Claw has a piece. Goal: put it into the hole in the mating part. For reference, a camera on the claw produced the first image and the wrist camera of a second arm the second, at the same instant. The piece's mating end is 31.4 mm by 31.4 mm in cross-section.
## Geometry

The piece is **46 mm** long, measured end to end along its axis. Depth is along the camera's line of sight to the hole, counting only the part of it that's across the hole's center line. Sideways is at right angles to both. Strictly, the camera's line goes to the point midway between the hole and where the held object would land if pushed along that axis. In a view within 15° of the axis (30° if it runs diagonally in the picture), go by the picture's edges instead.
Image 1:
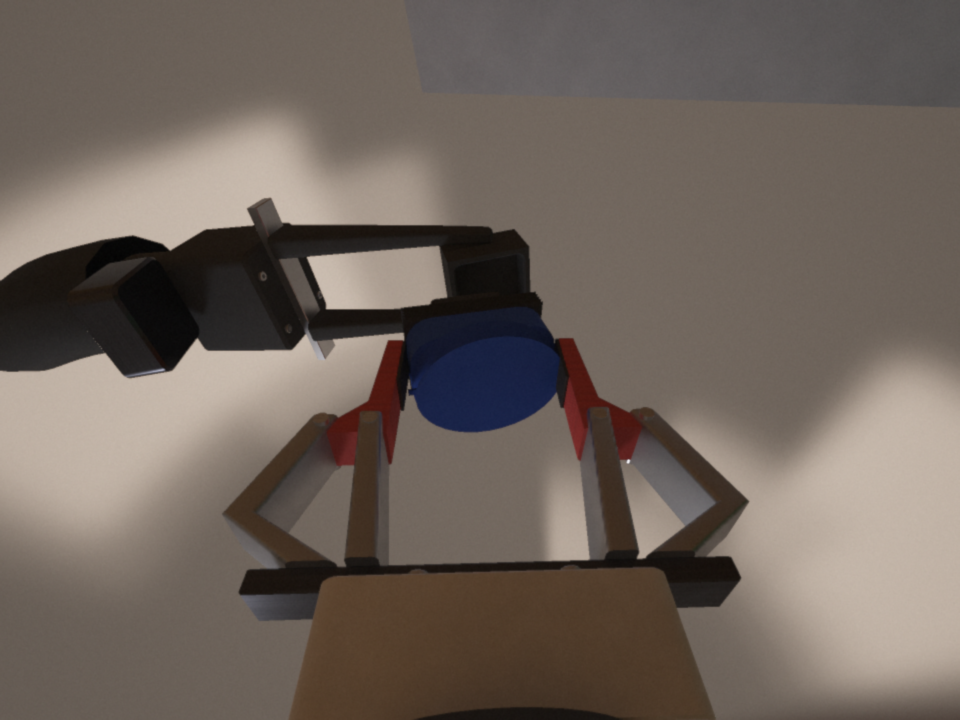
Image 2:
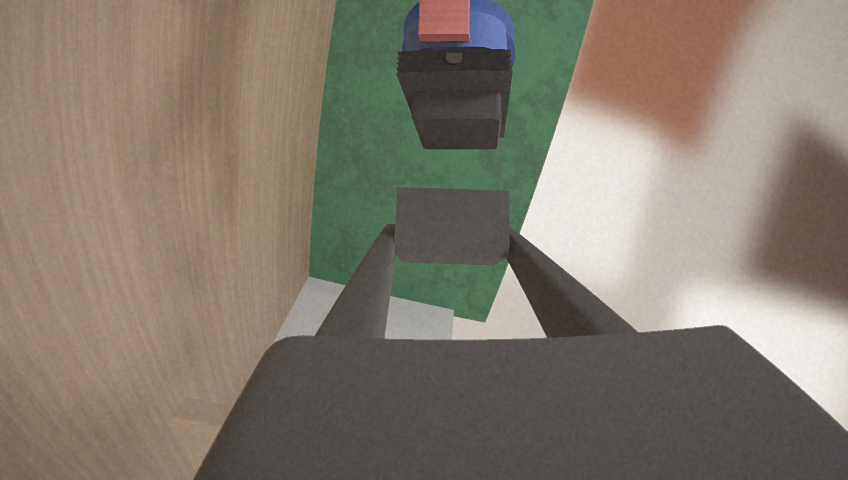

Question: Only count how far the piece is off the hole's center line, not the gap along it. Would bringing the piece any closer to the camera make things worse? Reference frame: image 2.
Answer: Yes

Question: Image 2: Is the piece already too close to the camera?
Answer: Yes

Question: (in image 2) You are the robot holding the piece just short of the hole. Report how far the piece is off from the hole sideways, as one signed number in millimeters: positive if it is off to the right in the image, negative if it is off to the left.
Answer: +2 mm

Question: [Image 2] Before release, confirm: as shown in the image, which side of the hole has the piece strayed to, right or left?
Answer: Right

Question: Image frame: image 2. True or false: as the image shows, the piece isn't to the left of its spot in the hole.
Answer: True
